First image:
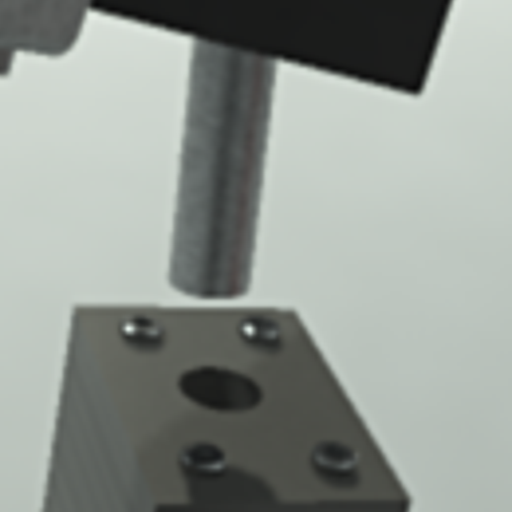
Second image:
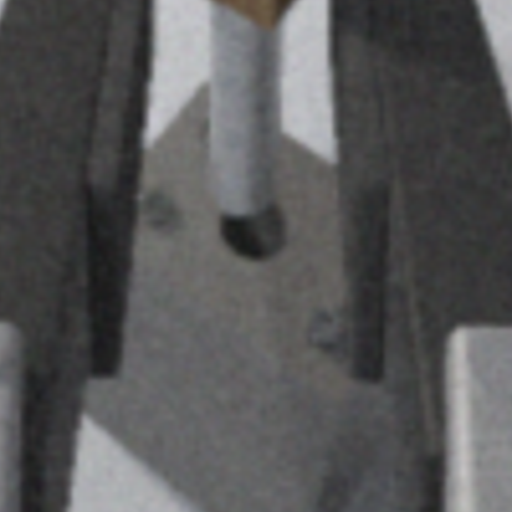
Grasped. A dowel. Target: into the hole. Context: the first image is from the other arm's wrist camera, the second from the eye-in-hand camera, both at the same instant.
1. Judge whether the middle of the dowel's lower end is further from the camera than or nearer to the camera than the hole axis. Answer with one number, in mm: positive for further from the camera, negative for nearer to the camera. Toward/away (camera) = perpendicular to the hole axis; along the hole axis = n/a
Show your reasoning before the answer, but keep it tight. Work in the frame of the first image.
The first image: lower end at (209, 282), hole at (220, 389)
The second image: lower end at (244, 183), hole at (253, 226)
Let g be the gap along the axis, d the offset away from the first image's camera, and s the offset to the right in the first image
s ≈ -2.8 mm
In the first image it looks 9.2 mm out along the axis: 0.87 g + 0.5 d = 9.2
In the second image it looks -1.7 mm across the axis (right is positive): -0.69 d + 0.72 s = -1.7
Solving: g = 10.8 mm, d = -0.5 mm
So: -0.5
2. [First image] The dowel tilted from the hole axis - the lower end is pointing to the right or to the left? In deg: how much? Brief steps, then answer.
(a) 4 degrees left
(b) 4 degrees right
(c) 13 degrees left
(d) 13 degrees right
Lower end at (209, 282)
10 mm back along its center line: (220, 178)
If it were straight, that would be at (227, 181)
The difference has a component of 7.7 px to the left
At about 11.4 px/mm, that's 7.7 / 11.4 = 0.7 mm
Its tail end leans asin(0.7 / 10) = 4° that way, so its lower end points to the right
So: b
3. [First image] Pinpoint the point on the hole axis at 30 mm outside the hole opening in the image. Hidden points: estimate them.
(278, 89)
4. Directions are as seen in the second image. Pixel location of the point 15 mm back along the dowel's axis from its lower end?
(246, 94)
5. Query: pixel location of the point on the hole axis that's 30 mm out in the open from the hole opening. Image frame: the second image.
(281, 53)
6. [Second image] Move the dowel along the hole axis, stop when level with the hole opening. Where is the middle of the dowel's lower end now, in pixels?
(236, 243)
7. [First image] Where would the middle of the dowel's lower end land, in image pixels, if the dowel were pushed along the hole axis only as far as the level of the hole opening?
(189, 386)
